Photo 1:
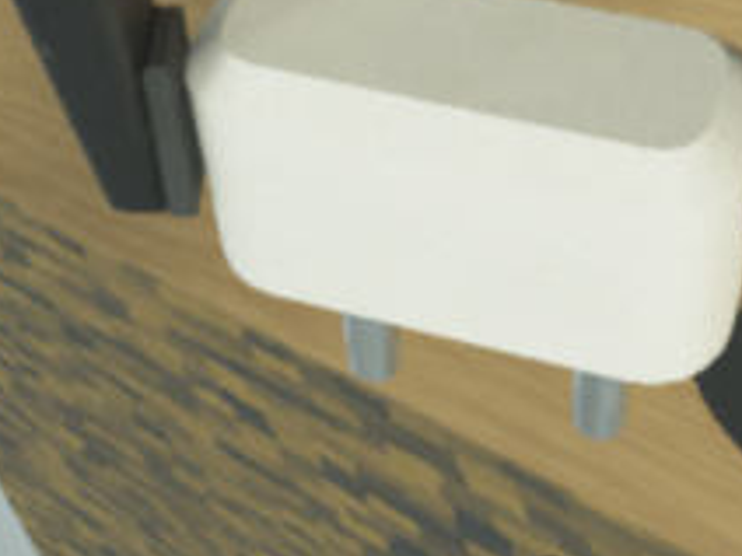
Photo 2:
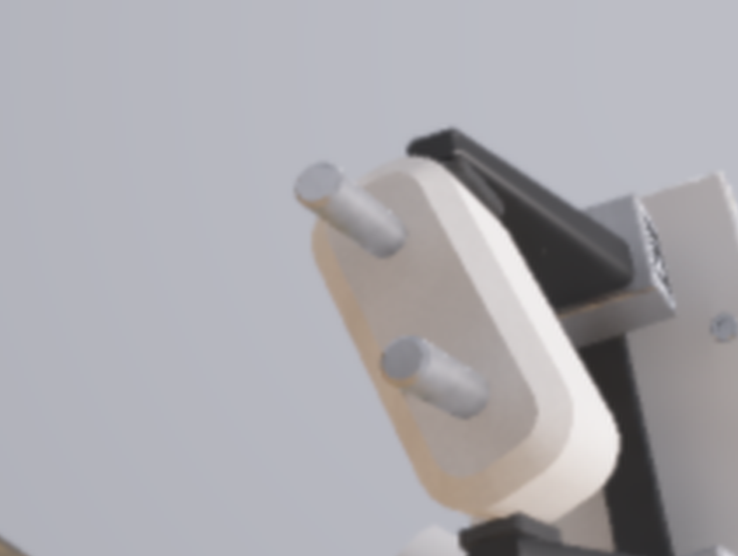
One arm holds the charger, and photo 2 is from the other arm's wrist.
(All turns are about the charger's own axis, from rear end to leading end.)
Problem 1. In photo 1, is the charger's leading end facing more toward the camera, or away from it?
away
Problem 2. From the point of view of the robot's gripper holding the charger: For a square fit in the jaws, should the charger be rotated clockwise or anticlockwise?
anticlockwise
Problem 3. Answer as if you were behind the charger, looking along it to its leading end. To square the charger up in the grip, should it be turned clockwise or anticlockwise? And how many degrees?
anticlockwise, 17°
